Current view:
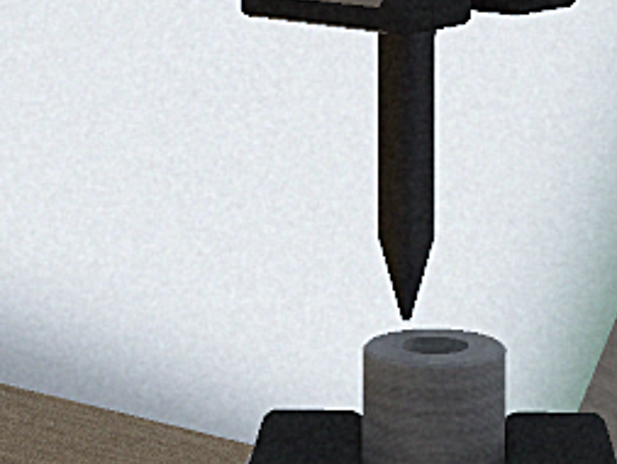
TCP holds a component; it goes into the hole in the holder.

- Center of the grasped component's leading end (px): (406, 320)
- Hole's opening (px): (434, 345)
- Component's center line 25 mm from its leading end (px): (406, 77)
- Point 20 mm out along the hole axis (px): (435, 142)
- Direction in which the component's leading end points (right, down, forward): [0.00, 0.98, 0.21]
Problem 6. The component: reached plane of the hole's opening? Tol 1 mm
Yes
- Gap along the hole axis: 0.2 mm
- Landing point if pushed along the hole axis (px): (406, 322)
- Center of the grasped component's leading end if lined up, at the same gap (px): (434, 343)
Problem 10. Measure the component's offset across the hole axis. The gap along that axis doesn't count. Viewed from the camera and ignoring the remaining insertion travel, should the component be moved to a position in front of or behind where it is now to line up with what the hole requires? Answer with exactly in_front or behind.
in_front
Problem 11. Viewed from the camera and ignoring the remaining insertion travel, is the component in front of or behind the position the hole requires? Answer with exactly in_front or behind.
behind
